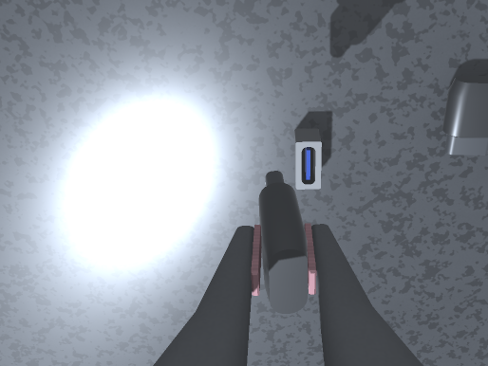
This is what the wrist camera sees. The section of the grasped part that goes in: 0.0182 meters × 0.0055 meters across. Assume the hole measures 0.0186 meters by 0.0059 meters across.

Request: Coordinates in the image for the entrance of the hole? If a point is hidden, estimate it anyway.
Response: (308, 166)
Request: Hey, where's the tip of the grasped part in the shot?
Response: (274, 195)
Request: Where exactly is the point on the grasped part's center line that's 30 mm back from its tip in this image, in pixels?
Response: (286, 268)
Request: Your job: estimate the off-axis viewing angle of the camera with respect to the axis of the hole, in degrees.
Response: 33°
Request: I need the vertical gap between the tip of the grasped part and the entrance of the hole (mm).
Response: 40.8 mm
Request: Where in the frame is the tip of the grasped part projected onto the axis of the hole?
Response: (317, 233)
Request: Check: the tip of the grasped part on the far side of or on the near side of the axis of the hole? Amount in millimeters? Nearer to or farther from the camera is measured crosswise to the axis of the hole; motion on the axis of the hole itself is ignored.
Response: near side, 16.4 mm
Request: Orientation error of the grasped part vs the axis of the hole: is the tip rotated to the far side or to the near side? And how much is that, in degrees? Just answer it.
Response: far side, 1°
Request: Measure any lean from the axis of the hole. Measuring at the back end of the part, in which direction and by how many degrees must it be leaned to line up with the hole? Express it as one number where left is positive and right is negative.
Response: +6°
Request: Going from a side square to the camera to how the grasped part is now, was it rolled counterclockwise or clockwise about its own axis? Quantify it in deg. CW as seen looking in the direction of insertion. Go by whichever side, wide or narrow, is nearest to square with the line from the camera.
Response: clockwise, 6°
